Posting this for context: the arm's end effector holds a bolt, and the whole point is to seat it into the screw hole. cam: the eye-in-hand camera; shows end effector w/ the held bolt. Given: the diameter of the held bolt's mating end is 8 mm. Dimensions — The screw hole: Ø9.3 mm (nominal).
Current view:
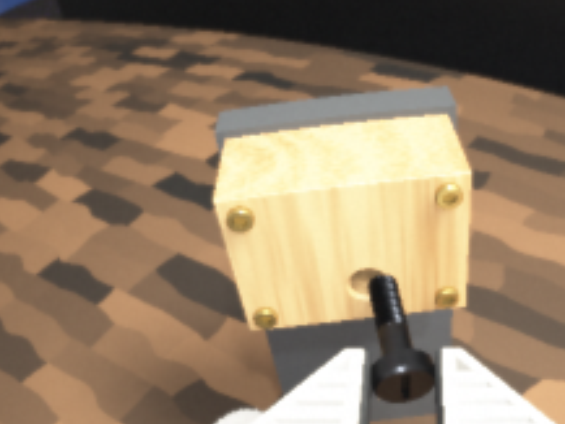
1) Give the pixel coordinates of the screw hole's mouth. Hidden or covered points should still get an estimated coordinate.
(367, 284)
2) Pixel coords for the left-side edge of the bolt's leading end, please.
(367, 286)
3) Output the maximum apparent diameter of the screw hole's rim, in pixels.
35 px
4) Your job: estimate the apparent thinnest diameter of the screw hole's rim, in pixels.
26 px
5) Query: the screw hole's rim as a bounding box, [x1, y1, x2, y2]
[350, 271, 385, 297]
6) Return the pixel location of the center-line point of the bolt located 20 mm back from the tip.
(396, 344)
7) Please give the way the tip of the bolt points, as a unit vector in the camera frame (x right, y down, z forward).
[-0.16, -0.77, 0.61]
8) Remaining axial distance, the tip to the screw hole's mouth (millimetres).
1 mm
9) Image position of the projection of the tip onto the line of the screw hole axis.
(368, 288)
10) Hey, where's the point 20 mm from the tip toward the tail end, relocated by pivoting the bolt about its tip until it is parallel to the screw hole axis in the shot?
(390, 340)
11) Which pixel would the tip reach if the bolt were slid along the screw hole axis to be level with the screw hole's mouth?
(381, 280)
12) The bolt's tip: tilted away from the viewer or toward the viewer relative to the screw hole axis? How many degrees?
toward, 6°
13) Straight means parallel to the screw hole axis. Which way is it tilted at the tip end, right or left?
left
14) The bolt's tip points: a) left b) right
a
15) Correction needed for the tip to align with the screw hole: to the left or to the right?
left
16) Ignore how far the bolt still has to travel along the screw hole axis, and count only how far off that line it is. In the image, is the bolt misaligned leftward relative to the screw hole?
No
